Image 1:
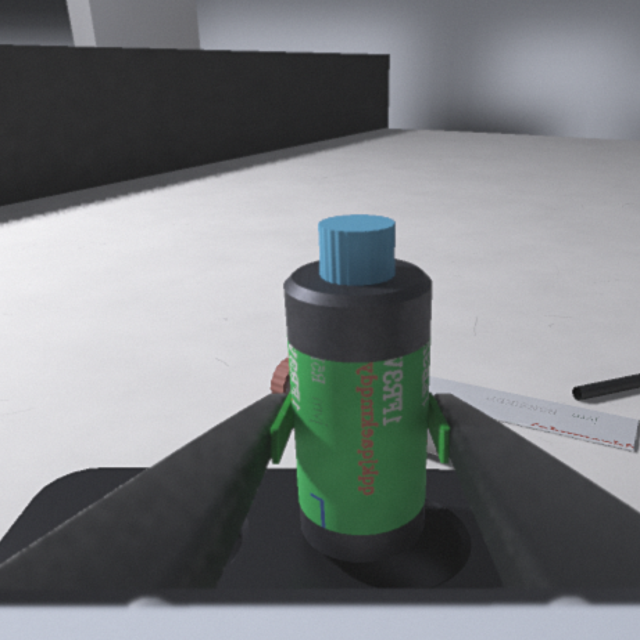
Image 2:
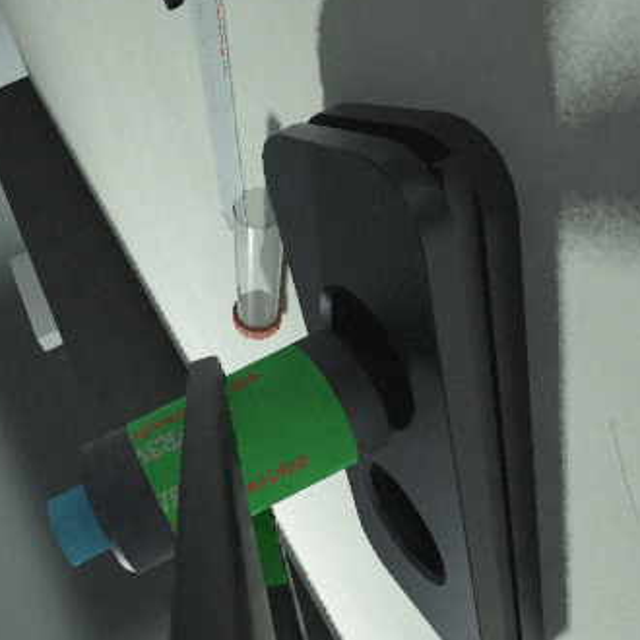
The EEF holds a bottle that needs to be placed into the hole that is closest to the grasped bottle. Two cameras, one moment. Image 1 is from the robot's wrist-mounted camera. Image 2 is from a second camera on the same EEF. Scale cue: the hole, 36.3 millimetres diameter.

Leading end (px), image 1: (362, 524)
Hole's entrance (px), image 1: (399, 538)
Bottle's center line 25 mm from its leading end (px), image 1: (361, 451)
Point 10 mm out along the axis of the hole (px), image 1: (400, 509)
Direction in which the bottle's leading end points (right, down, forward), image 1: [0.01, 0.90, 0.44]
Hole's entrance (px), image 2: (362, 357)
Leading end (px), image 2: (356, 385)
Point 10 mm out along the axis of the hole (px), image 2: (327, 373)
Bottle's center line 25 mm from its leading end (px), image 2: (272, 426)
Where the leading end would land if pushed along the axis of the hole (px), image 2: (362, 381)
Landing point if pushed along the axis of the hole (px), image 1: (362, 529)
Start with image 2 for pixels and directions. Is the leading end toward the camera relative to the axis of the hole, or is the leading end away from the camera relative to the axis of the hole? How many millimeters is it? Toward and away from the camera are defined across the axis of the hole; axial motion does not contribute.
9.3 mm away
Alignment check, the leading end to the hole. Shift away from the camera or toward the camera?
Toward
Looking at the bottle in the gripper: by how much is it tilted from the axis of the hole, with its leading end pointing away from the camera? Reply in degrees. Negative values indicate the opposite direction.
-0.7
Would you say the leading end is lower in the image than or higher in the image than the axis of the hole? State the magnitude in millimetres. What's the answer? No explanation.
5.6 mm lower
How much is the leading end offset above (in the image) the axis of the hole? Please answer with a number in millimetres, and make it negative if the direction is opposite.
-5.6
